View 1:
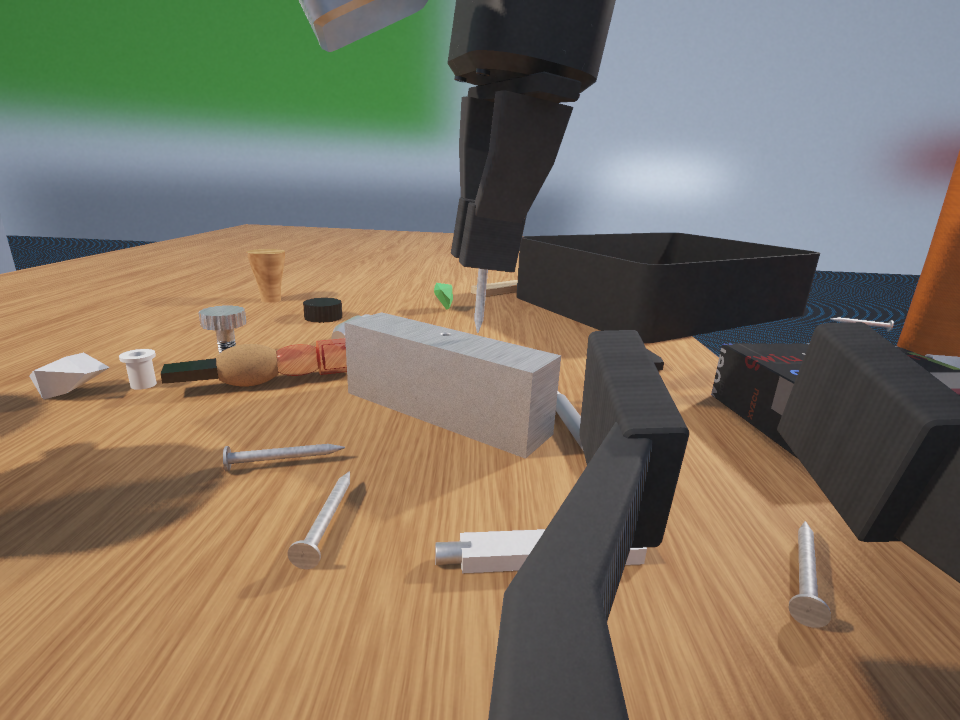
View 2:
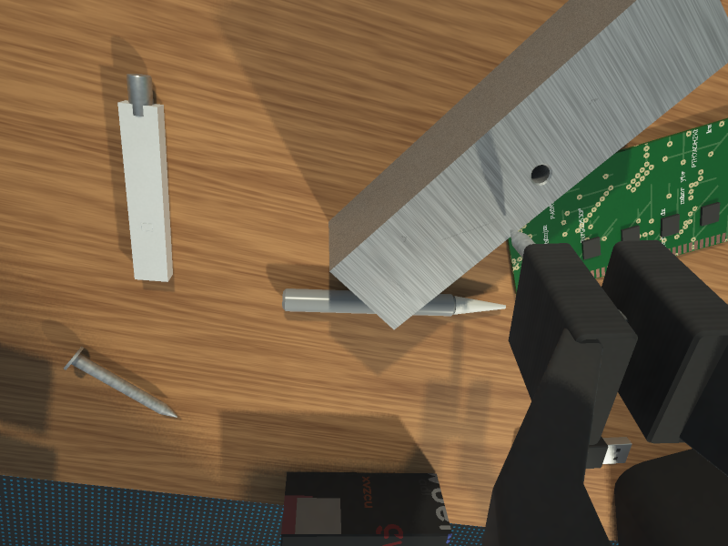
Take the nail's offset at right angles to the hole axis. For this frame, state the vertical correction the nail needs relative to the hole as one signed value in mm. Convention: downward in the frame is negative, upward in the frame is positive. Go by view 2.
+14 mm
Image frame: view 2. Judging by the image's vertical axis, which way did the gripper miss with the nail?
Down
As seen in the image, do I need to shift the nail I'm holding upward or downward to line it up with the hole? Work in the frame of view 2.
upward
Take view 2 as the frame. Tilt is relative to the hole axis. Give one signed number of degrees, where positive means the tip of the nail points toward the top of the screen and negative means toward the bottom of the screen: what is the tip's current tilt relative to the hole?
3
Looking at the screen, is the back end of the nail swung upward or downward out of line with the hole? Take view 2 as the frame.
downward
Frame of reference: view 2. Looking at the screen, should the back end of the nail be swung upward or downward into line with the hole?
upward
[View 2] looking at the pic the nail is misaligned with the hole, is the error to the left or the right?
to the left
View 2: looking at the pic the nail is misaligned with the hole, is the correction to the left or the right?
to the right
